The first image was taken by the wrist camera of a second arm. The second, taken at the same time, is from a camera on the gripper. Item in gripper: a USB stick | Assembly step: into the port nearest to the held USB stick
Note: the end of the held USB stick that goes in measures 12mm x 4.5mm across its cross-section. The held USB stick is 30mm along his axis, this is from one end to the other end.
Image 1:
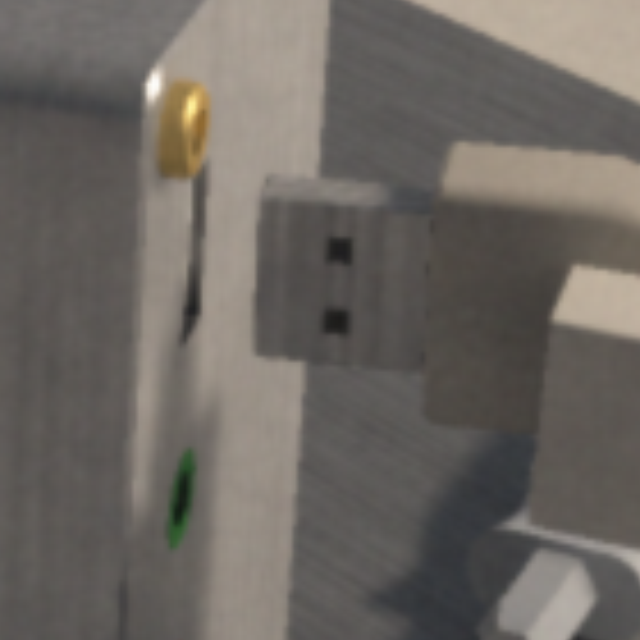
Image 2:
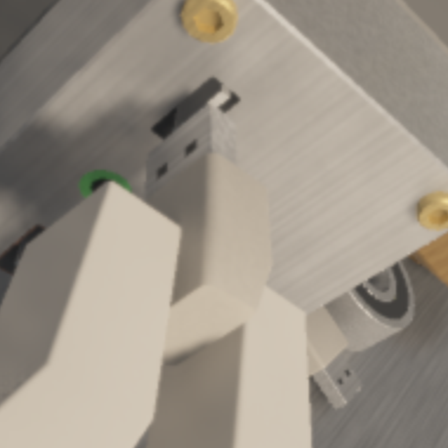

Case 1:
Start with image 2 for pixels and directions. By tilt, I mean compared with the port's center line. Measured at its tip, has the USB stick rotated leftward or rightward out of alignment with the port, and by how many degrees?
Leftward, 5°
